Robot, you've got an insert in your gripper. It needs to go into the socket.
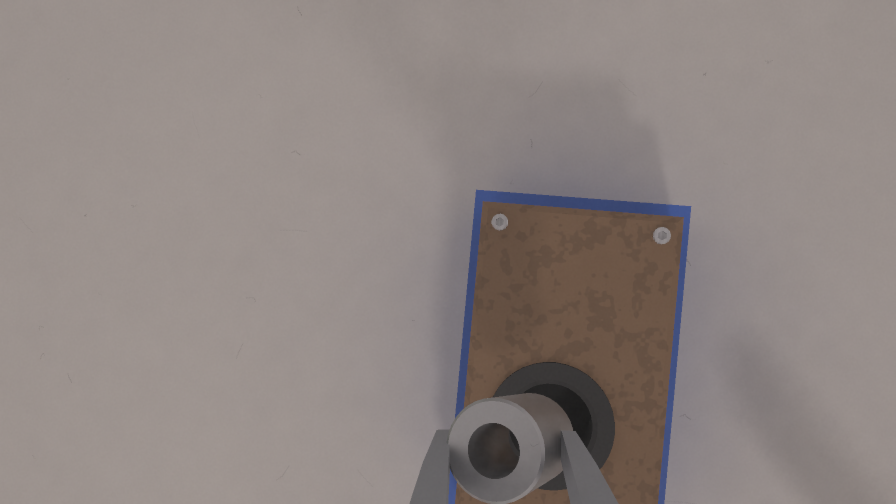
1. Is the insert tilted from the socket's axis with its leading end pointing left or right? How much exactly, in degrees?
right, 12°
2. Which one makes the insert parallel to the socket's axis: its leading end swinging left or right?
left
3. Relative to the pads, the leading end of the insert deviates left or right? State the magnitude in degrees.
right, 19°
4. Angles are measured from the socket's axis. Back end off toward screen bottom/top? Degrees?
Toward screen top, 7°
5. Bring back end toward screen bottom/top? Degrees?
Toward screen bottom, 7°
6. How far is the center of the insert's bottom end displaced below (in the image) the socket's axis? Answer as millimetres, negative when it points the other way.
-4
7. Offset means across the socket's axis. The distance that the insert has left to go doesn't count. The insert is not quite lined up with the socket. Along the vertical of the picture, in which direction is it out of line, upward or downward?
Upward
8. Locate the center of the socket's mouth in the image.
(550, 426)
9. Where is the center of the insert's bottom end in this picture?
(530, 437)
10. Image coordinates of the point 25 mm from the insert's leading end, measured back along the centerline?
(498, 449)
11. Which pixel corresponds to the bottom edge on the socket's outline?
(550, 468)
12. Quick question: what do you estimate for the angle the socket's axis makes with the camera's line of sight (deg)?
12°
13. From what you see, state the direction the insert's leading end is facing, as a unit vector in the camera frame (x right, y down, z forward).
[0.36, 0.15, 0.92]
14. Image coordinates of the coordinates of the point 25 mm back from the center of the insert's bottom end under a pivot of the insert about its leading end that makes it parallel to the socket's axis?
(524, 467)
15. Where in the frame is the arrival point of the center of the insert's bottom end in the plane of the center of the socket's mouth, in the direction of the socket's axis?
(535, 412)
